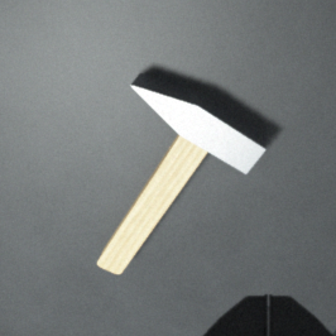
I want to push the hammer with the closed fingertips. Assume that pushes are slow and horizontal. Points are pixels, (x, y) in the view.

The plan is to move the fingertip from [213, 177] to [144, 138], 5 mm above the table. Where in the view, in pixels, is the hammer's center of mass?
[204, 134]

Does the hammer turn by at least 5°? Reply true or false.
true
